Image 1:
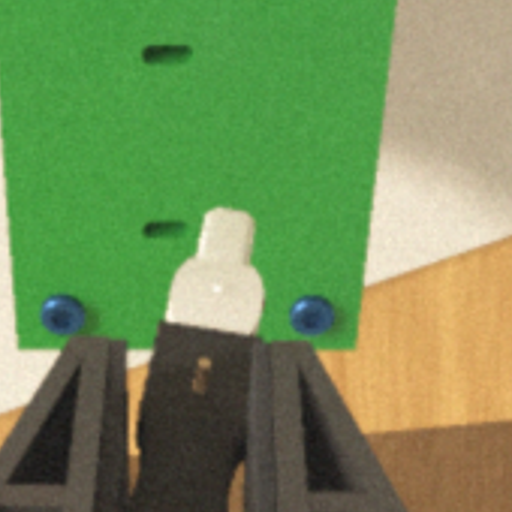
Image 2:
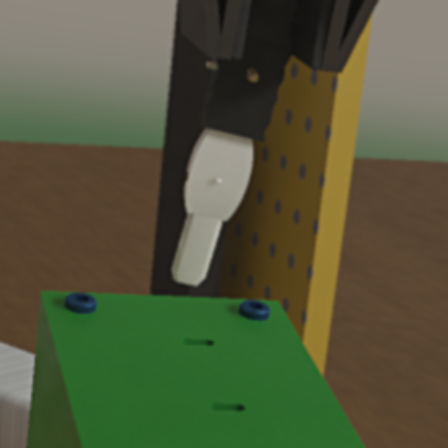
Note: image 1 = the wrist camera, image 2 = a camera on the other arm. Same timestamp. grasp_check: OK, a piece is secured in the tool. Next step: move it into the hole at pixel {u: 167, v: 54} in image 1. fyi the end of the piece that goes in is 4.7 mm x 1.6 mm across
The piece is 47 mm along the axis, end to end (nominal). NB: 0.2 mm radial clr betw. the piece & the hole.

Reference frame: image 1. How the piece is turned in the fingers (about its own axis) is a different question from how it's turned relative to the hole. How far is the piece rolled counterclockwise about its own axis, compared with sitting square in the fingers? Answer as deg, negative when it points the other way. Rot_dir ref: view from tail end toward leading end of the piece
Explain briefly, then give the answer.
Across its leading end, its midline runs from [213, 212] to [248, 218]
Square in the fingers, that would run from [213, 214] to [249, 216]
So it's rolled about 6° clockwise
=> -6

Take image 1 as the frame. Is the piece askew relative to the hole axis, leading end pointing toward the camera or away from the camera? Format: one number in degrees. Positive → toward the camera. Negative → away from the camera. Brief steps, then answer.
If it were straight, the piece would be seen about 32° from end-on
It's seen about 28° from end-on
Its tail end leans 32 - 28 = 4° toward the camera, so its leading end points away from the camera
=> -4

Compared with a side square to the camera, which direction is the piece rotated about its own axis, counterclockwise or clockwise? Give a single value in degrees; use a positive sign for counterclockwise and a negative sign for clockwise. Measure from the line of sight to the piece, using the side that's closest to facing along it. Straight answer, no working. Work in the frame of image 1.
1

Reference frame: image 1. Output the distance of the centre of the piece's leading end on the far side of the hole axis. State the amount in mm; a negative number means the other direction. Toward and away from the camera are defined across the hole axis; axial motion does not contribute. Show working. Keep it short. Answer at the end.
Image 1: leading end at [231, 215], hole at [167, 54]
Image 2: leading end at [185, 281], hole at [227, 407]
Let g be the gap along the axis, d the offset away from image 1's camera, and s the offset to the right in image 1
s ≈ 5.4 mm
In image 1 it looks 14.7 mm out along the axis: 0.43 g + 0.9 d - 0.04 s = 14.7
In image 2 it looks 16.1 mm out along the axis: 0.89 g + 0.43 d - 0.16 s = 16.1
Solving: g = 14.4 mm, d = 9.7 mm
=> 9.7

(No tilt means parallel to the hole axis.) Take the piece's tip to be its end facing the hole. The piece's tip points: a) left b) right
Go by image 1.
b

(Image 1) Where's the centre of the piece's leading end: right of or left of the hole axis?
Right

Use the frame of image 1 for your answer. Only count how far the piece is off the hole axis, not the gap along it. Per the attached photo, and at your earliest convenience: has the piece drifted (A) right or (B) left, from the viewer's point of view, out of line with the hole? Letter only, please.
A
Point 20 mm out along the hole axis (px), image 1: [168, 157]
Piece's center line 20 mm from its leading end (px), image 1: [211, 328]
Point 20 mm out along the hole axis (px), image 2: [249, 274]
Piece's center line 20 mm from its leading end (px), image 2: [226, 147]
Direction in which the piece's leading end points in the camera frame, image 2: [-0.29, 0.82, 0.49]
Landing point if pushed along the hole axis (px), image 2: [172, 374]
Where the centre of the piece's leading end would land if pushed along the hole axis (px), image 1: [225, 139]

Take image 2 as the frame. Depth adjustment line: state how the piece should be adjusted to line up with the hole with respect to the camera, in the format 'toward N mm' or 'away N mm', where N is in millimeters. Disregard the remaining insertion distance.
toward 7.3 mm

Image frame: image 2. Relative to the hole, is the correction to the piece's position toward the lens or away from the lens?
Toward the lens

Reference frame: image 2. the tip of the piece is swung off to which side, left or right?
left
